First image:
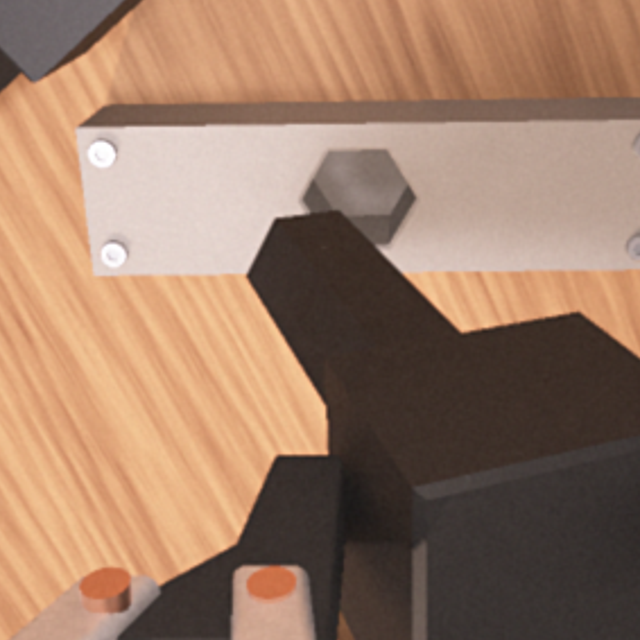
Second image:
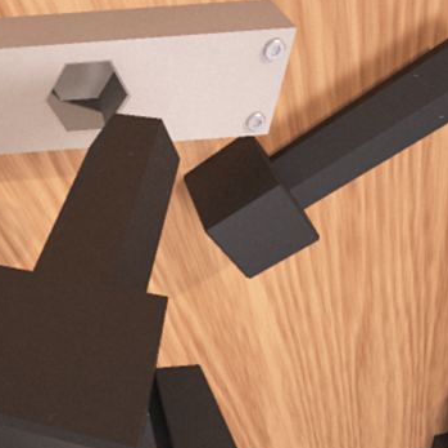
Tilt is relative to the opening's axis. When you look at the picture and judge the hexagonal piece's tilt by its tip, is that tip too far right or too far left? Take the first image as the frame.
The tip is too far left.

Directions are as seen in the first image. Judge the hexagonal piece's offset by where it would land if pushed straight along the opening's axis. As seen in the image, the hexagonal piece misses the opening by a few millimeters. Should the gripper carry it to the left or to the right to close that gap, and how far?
To the right, 8 mm

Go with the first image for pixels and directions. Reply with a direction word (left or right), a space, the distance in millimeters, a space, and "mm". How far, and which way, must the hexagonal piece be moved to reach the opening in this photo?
right 8 mm

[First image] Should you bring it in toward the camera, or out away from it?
In toward the camera

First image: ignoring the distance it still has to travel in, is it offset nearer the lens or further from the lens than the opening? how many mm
further from the lens, 4 mm
